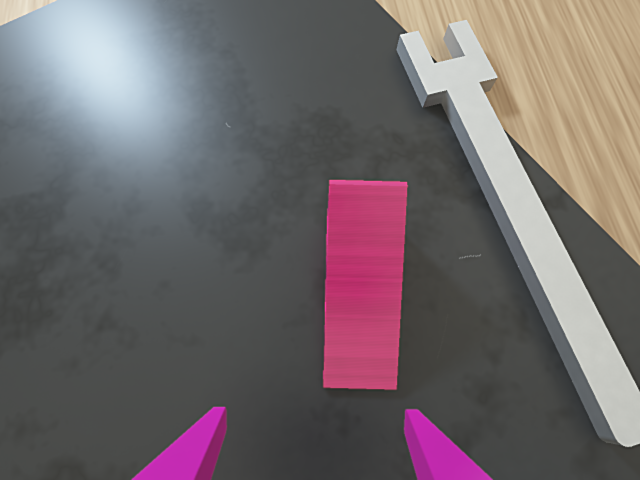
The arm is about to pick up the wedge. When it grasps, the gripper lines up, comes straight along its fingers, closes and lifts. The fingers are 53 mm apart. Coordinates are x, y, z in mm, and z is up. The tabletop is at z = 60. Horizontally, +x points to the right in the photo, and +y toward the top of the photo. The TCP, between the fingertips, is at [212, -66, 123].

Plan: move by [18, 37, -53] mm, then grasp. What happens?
It's held firmly, and lifts cleanly.
